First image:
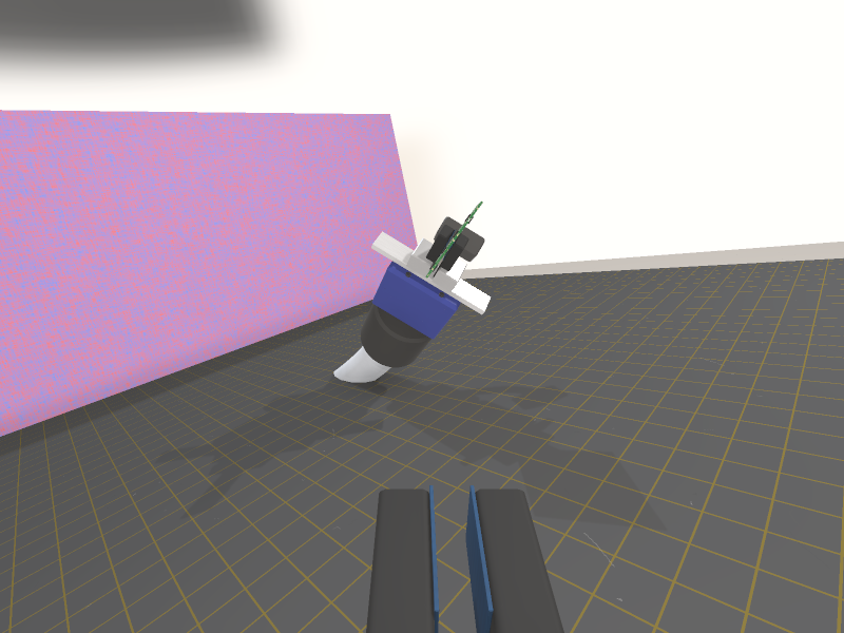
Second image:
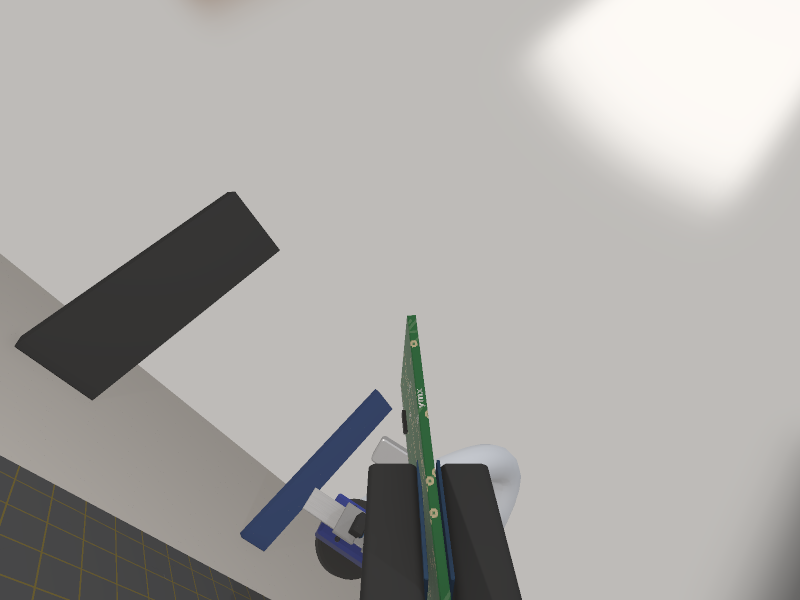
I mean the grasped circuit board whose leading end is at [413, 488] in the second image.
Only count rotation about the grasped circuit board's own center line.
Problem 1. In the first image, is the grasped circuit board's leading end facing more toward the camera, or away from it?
Toward

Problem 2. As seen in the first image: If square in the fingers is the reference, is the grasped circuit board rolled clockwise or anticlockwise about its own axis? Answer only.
Clockwise
